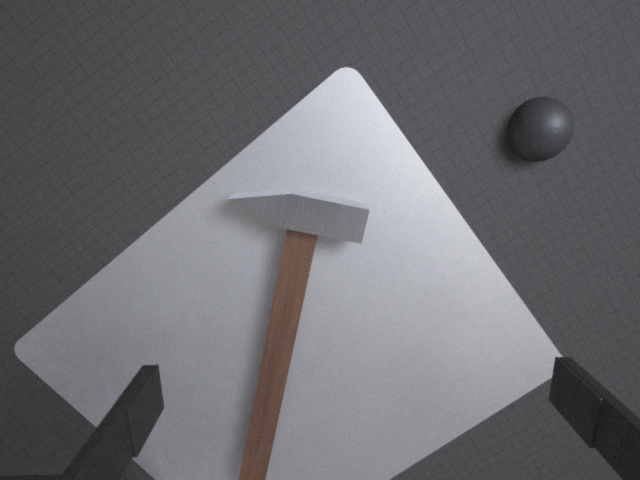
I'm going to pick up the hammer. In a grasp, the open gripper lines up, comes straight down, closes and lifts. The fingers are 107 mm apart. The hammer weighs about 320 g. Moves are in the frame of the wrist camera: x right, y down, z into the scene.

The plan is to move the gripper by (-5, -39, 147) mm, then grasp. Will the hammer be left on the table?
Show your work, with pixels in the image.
Open fingertips: (244, 241) and (412, 238)
Their height above the table: 21 mm
Way in: clear.
The fingers overlap it by 2 mm from their tips.
They meet a corner or a slope.
That's too steep for friction to hold.
Answer: Yes
